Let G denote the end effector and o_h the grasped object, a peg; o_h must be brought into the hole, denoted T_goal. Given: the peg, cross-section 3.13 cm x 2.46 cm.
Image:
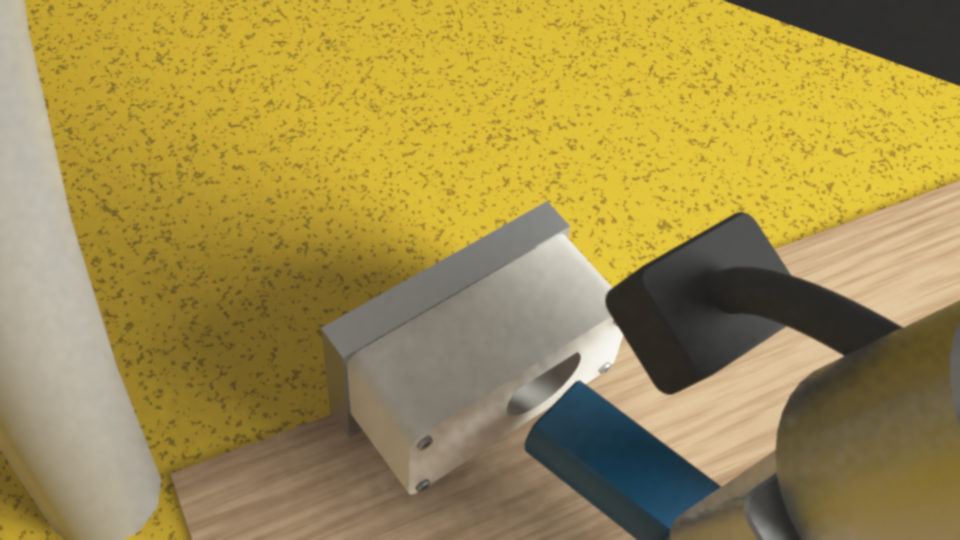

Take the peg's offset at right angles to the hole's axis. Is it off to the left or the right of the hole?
left
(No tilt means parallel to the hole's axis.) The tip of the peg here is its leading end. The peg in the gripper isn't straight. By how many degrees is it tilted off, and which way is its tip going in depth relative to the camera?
6°, tip toward the camera
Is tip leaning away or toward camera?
toward
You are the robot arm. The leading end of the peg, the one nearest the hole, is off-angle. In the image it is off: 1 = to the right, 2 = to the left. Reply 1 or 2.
2
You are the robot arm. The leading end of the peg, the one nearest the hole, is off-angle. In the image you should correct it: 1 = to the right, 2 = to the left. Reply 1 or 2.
1
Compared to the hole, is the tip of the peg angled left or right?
Left.
